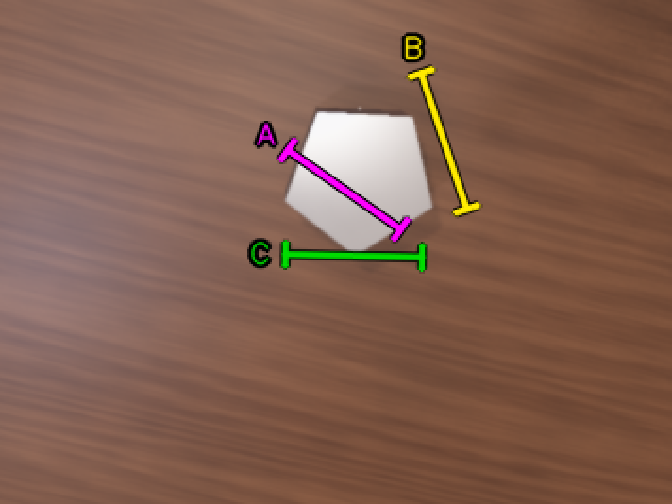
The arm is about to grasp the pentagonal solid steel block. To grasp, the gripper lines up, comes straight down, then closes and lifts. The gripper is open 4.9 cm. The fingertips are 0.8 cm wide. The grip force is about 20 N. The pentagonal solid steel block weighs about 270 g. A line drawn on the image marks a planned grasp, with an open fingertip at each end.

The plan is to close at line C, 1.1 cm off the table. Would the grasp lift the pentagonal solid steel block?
No.
